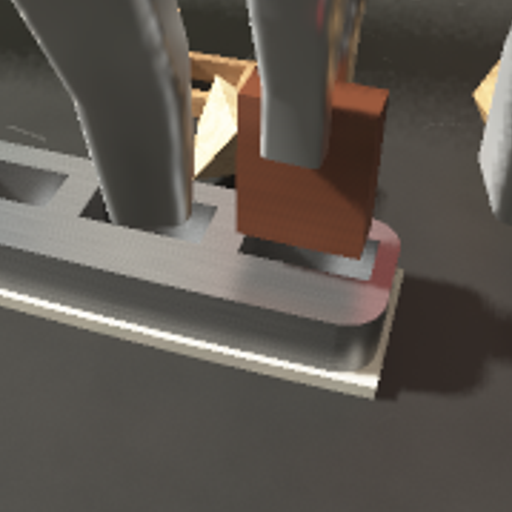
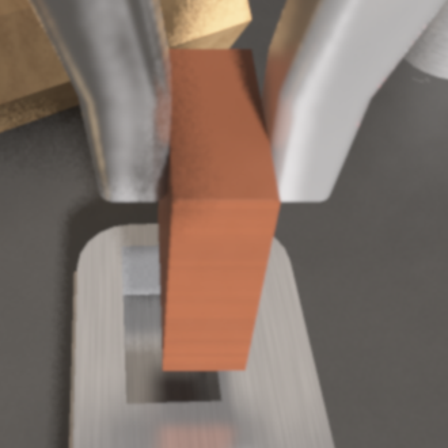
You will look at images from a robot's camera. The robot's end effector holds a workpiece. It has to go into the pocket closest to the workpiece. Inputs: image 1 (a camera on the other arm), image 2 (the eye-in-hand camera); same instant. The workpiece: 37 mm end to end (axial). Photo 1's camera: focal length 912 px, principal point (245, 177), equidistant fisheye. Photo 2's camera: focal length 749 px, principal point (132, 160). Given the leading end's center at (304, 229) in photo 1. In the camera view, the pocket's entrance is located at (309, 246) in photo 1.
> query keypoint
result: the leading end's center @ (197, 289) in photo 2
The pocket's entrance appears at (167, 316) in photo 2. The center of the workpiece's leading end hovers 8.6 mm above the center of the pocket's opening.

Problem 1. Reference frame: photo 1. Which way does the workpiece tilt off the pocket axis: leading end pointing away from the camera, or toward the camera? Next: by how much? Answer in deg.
0.0 degrees

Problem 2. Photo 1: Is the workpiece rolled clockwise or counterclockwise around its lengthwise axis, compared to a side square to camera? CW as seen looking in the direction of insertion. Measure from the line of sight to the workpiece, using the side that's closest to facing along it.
clockwise

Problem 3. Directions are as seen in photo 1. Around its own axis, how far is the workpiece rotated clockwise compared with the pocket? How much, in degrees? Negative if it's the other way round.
1.9

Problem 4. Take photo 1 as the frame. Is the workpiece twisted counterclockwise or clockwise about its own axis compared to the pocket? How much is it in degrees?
1.9 degrees clockwise

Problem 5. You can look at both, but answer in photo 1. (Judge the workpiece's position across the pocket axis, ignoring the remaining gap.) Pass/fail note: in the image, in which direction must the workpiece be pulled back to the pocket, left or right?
Right

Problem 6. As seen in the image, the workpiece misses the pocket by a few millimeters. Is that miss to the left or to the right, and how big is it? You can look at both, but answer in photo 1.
To the left, 1.7 mm

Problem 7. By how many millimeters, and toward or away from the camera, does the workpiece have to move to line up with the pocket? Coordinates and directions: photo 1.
4.3 mm away from the camera.

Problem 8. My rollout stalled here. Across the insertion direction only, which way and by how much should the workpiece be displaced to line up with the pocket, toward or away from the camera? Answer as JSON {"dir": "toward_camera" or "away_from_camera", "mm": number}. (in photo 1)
{"dir": "away_from_camera", "mm": 4.3}

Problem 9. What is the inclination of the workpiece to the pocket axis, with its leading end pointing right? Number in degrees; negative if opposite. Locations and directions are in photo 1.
0.9
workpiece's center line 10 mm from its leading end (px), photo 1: (306, 195)
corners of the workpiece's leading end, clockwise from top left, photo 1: (251, 201), (371, 227), (359, 260), (235, 232)
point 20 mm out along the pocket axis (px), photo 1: (317, 179)
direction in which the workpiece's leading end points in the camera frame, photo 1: [-0.02, 0.80, 0.60]
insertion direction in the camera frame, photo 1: [-0.04, 0.80, 0.60]
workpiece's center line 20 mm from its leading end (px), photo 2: (206, 205)
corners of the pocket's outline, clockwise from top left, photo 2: (121, 246), (201, 244), (221, 401), (126, 404)
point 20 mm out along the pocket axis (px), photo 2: (171, 239)
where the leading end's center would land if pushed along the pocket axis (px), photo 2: (194, 321)
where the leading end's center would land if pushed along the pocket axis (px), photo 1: (301, 258)
